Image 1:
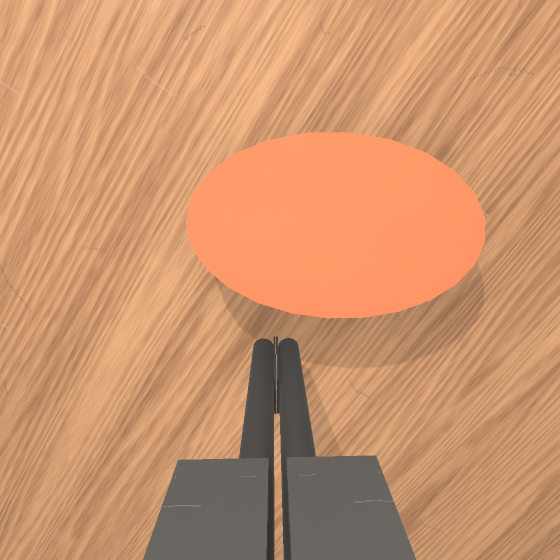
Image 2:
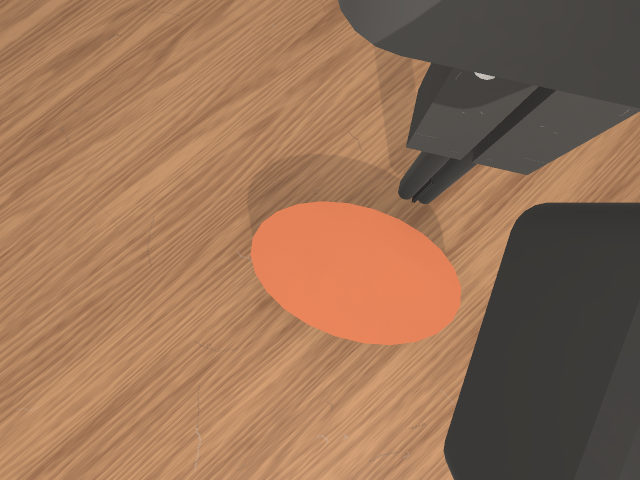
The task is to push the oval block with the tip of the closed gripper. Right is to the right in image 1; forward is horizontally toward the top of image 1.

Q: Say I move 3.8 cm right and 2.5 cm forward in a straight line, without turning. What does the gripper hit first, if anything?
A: The oval block
